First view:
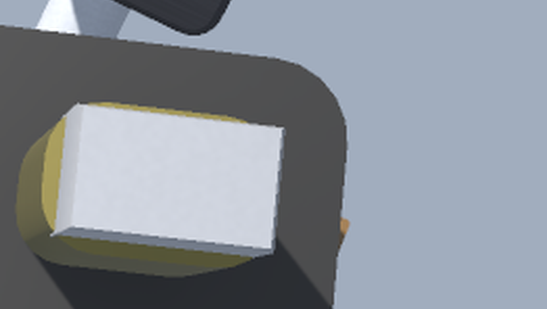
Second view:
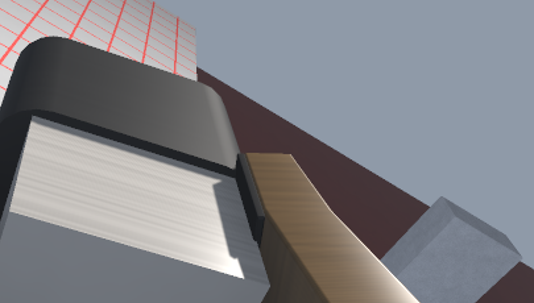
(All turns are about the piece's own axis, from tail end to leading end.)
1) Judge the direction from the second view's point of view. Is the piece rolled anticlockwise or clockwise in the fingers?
Clockwise
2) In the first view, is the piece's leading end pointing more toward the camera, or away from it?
Toward
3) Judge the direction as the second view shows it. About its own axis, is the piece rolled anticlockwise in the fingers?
No
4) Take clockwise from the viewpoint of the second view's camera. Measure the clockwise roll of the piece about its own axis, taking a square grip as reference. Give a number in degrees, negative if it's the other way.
17
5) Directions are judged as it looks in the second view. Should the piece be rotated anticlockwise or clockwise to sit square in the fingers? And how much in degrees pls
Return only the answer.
Anticlockwise, 17 degrees
